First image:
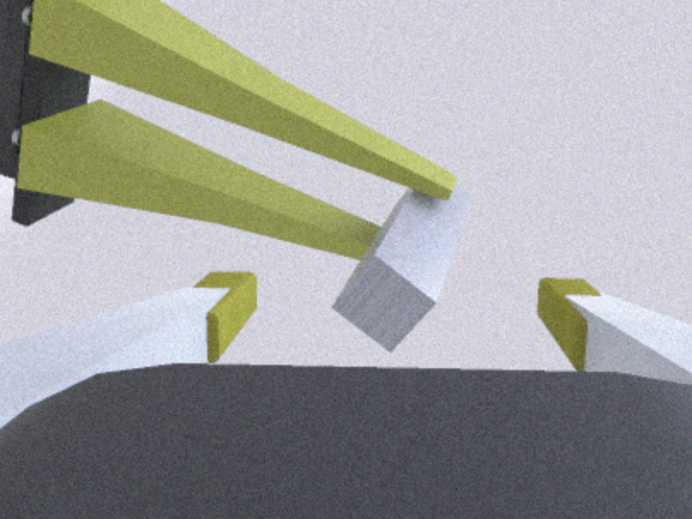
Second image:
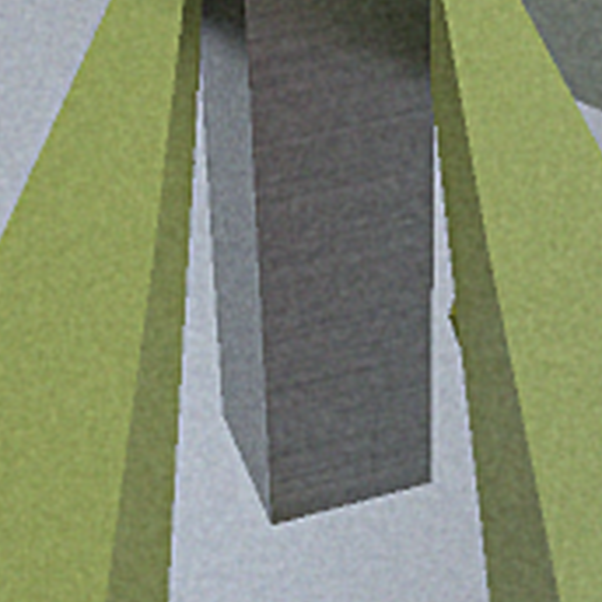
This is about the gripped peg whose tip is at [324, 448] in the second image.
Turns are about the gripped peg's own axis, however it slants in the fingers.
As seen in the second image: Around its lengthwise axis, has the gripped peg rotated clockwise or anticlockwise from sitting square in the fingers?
anticlockwise
